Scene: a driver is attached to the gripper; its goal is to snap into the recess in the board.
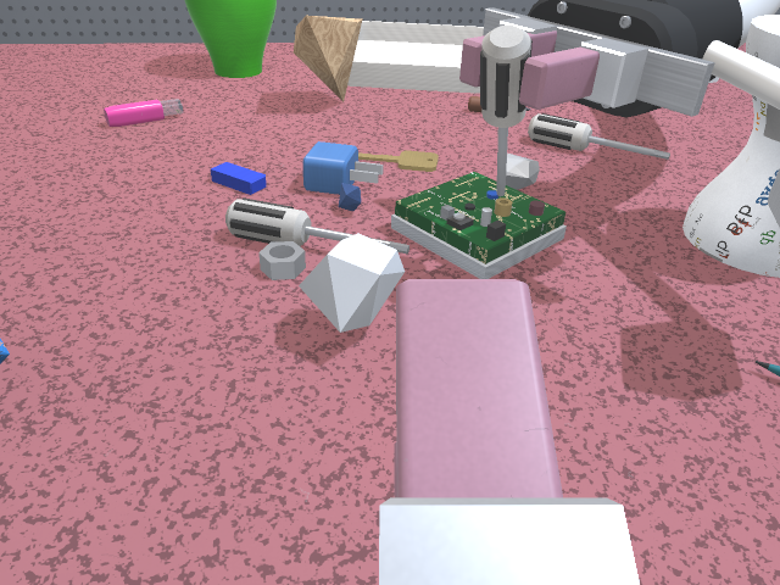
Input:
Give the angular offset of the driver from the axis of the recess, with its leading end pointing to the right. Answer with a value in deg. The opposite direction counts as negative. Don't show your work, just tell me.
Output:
4

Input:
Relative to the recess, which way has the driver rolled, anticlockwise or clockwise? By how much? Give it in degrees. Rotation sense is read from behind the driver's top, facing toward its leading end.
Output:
Can't tell exactly from this view: probably between 28° clockwise and 37° anticlockwise. A closer look or another angle would help.

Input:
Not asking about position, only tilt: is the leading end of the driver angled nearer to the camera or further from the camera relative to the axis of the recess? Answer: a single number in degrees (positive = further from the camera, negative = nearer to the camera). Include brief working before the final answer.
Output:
If it were straight, the driver would be seen about 65° from end-on
It's seen about 38° from end-on
Its top leans 65 - 38 = 27° nearer to the camera, so its leading end points further from the camera
=> 27

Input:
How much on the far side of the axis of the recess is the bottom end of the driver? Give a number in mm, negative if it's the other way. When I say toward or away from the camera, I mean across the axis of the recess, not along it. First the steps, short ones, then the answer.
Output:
Leading end at [500, 193], recess at [504, 201]
Gap along the axis ≈ 3.6 mm
Pushed straight in, it lands at [499, 199]
Its miss has a component of 1.5 px further from the camera
Scale that way ≈ 0.84 px/mm
Offset = 1.5 / 0.84 = 1.8 mm
=> 1.8

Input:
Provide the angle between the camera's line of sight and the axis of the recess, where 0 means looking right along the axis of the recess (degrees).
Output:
64°

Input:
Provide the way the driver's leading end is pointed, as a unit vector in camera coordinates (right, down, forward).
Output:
[0.13, 0.49, 0.86]

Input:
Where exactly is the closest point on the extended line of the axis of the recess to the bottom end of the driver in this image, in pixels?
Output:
[505, 195]
